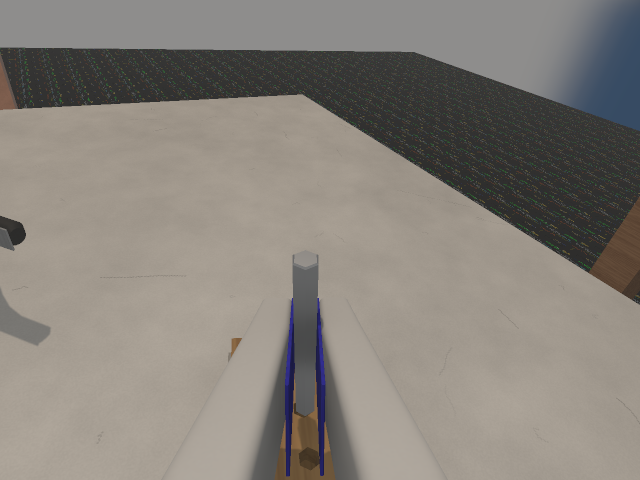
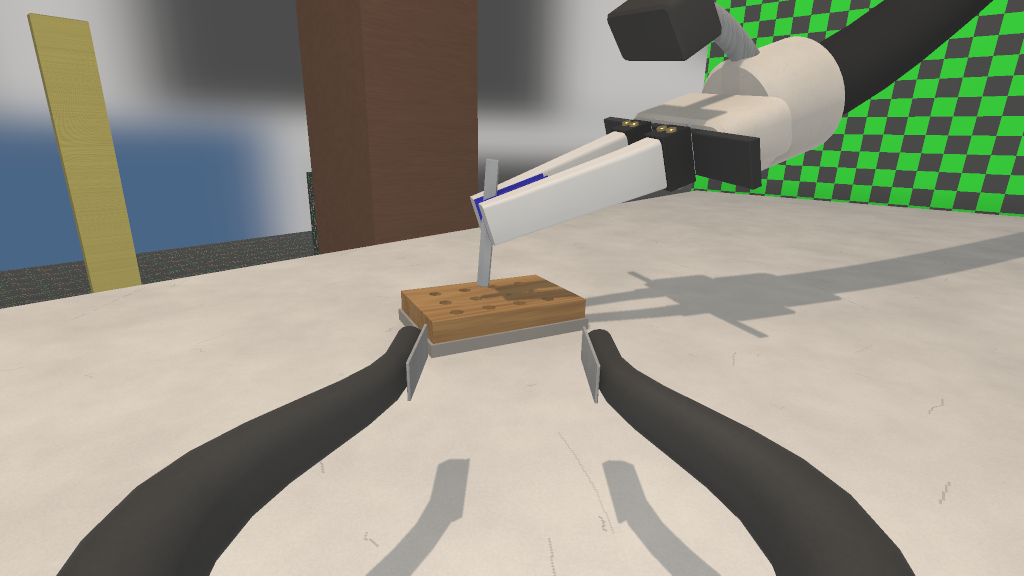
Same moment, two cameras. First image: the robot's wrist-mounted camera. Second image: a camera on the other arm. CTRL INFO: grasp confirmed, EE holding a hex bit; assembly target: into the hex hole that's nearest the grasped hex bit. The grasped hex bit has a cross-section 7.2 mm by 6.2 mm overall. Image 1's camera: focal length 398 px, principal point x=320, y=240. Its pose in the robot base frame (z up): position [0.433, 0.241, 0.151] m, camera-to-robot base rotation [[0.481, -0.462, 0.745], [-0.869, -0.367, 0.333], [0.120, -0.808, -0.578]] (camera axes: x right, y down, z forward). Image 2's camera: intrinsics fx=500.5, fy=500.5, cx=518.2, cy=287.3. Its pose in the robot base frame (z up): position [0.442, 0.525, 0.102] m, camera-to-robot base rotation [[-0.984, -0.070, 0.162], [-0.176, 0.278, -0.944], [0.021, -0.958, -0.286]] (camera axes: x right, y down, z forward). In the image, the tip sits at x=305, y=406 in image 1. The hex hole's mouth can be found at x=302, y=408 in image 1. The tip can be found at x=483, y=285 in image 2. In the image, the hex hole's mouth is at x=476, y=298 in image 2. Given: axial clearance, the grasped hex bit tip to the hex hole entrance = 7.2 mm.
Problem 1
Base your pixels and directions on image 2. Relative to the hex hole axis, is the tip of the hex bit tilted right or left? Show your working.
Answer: Tip at x=483, y=285
50 mm back along its center line: x=490, y=194
If it were straight, that would be at x=483, y=192
The difference has a component of 7.1 px right
At about 1.94 px/mm, that's 7.1 / 1.94 = 3.7 mm
Its back end leans asin(3.7 / 50) = 4° that way, so its tip points left
Answer: left

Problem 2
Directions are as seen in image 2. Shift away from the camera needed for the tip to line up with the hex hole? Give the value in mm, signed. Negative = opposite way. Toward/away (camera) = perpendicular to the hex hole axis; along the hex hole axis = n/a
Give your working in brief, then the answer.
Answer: Image 2: tip at x=483, y=285, hex hole at x=476, y=298
Image 1: tip at x=305, y=406, hex hole at x=302, y=408
Let g be the gap along the axis, d the offset away from image 2's camera, and s the offset to the right in image 2
s ≈ 3.7 mm
In image 2 it looks 7.3 mm out along the axis: 0.95 g + 0.31 d = 7.3
In image 1 it looks 0.7 mm across the axis (right is positive): 0.99 d - 0.14 s = 0.7
Solving: g = 7.3 mm, d = 1.2 mm
Answer: -1.2

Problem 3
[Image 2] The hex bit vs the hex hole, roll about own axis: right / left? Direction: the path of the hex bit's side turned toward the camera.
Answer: left

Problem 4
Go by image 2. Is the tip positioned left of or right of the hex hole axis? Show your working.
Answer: Tip at x=483, y=285, hex hole at x=476, y=298
Gap along the axis ≈ 7.2 mm
Pushed straight in, it lands at x=483, y=297
Its miss has a component of 6.7 px right
Scale that way ≈ 1.82 px/mm
Offset = 6.7 / 1.82 = 3.7 mm
Answer: right

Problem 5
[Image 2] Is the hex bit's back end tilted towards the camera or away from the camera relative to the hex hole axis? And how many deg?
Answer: towards, 5°

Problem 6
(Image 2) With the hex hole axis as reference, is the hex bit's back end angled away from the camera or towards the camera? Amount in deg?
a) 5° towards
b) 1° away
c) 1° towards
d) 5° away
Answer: a
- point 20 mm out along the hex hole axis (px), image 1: x=308, y=374
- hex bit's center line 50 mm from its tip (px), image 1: x=305, y=308
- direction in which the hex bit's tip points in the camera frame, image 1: [-0.02, 0.78, 0.62]
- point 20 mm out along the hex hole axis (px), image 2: x=476, y=262
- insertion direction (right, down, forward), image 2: [-0.02, 0.96, 0.29]
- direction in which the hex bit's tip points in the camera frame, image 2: [-0.10, 0.93, 0.35]
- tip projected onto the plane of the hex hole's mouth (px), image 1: x=303, y=418

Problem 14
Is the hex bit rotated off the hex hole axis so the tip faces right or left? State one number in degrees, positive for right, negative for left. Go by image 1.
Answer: 5
